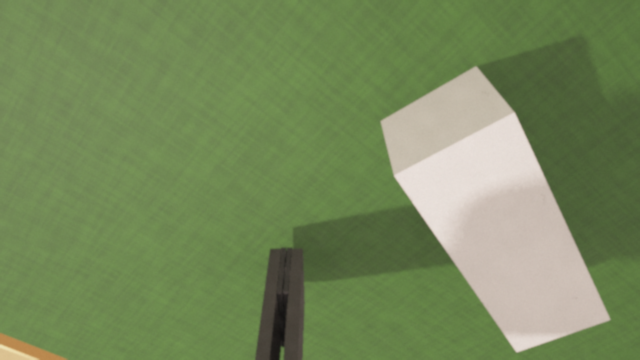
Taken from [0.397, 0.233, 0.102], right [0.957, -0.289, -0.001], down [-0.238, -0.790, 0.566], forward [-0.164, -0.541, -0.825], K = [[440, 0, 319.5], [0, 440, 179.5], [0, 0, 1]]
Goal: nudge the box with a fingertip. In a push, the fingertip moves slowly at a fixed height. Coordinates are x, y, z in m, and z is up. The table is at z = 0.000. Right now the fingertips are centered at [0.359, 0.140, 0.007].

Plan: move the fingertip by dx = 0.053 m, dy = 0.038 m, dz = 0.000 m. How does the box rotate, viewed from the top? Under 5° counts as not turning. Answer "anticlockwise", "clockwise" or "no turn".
clockwise
